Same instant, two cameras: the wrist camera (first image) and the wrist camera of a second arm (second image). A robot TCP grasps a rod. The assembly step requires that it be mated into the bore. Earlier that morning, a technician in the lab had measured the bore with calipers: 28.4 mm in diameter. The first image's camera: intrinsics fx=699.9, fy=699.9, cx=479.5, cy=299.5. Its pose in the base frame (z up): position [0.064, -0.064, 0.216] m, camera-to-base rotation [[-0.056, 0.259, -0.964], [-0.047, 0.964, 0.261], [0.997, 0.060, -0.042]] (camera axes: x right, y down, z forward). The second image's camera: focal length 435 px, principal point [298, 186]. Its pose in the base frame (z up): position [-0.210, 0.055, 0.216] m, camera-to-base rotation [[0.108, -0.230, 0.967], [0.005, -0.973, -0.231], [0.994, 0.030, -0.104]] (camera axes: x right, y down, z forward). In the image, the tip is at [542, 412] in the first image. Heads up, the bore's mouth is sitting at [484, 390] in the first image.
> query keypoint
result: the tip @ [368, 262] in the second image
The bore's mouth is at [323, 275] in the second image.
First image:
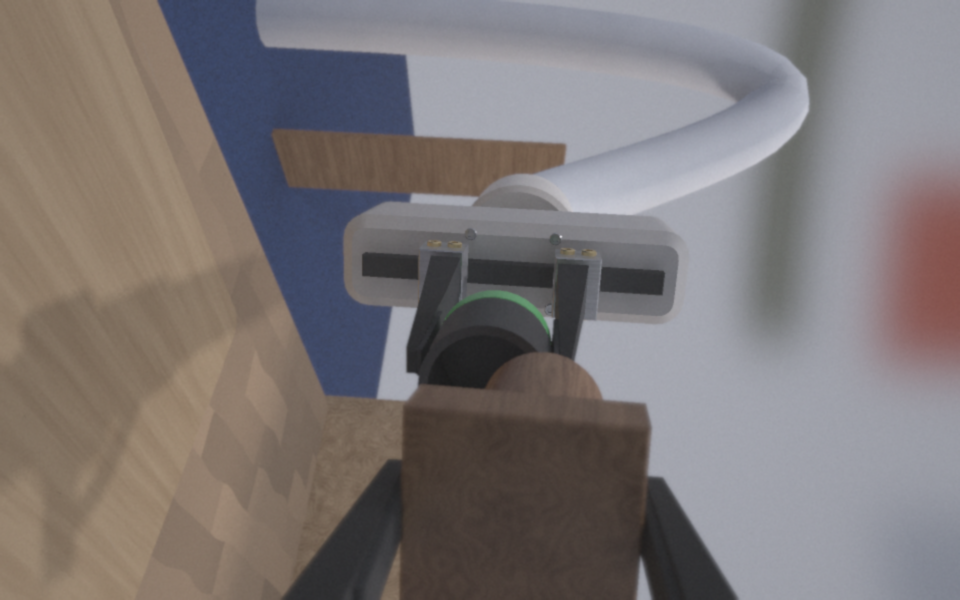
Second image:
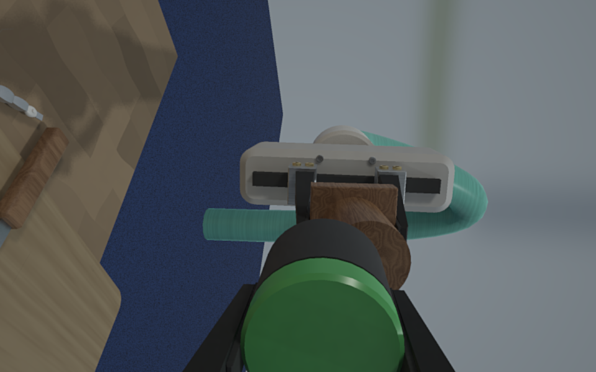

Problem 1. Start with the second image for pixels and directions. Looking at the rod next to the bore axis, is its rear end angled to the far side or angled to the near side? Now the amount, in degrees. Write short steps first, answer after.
Tip at [368, 262]
50 mm back along its center line: [350, 224]
If it were straight, that would be at [358, 215]
The difference has a component of 8.0 px to the far side
At about 2.21 px/mm, that's 8.0 / 2.21 = 3.6 mm
Its rear end leans asin(3.6 / 50) = 4° that way, so its tip points to the near side
Answer: Far side, 4°

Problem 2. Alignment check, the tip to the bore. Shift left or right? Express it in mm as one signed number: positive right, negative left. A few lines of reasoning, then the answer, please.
Tip at [368, 262], bore at [323, 275]
Gap along the axis ≈ 17.1 mm
Pushed straight in, it lands at [374, 286]
Its miss has a component of 49.4 px right
Scale that way ≈ 3.58 px/mm
Offset = 49.4 / 3.58 = 13.8 mm
Answer: -13.8

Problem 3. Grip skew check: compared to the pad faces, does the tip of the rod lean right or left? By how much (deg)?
Right, 4°

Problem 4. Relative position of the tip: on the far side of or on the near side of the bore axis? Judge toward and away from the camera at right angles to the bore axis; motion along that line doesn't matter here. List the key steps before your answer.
Tip at [368, 262], bore at [323, 275]
Gap along the axis ≈ 17.1 mm
Pushed straight in, it lands at [374, 286]
Its miss has a component of 15.8 px to the far side
Scale that way ≈ 3.29 px/mm
Offset = 15.8 / 3.29 = 4.8 mm
Answer: Far side

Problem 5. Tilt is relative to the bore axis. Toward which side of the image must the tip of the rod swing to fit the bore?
Left

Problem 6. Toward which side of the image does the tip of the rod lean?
Right
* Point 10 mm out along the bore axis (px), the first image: [480, 406]
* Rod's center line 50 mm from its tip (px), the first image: [520, 521]
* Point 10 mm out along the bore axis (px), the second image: [323, 260]
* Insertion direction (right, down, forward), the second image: [-0.07, 0.23, -0.97]
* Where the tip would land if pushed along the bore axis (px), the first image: [543, 383]

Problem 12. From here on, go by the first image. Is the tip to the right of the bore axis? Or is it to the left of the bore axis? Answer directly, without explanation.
Right

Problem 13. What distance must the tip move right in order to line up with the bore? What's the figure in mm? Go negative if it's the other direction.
-14.1
